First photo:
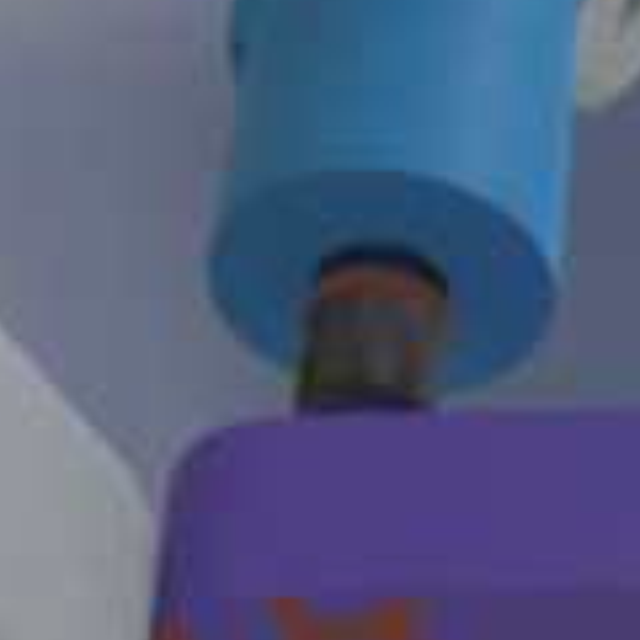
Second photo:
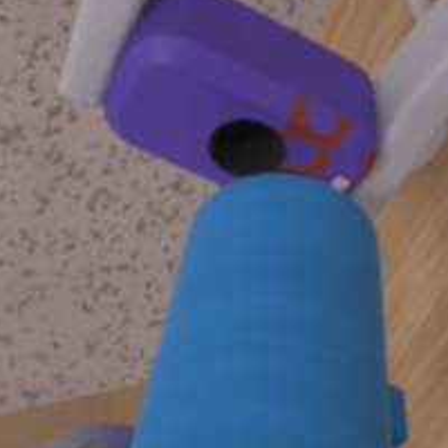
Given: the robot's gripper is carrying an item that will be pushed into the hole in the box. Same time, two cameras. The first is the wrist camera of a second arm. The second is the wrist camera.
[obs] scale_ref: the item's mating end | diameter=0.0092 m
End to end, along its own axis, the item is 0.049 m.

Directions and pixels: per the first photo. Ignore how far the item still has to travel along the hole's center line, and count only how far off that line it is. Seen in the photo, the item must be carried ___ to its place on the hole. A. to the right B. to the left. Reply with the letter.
A

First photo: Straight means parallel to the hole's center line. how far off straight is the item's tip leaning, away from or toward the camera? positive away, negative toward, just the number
+8°

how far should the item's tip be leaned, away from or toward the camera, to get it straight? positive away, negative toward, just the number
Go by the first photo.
-8°

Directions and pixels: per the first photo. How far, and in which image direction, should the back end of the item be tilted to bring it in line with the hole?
4° to the left

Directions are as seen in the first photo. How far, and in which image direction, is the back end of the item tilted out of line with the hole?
4° to the right

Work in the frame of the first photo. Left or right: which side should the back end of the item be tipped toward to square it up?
Left
